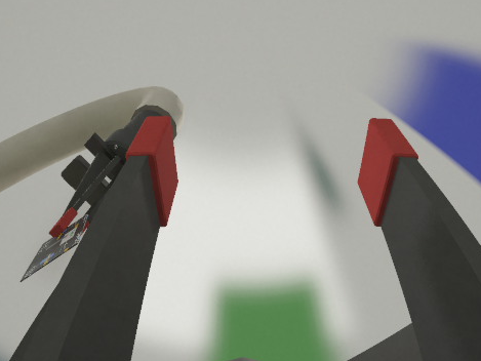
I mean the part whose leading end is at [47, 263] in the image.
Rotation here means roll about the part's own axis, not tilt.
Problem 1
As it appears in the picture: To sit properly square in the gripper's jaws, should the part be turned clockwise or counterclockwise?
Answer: Counterclockwise

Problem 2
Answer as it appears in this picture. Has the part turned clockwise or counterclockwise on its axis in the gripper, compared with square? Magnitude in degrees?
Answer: Clockwise, 13°
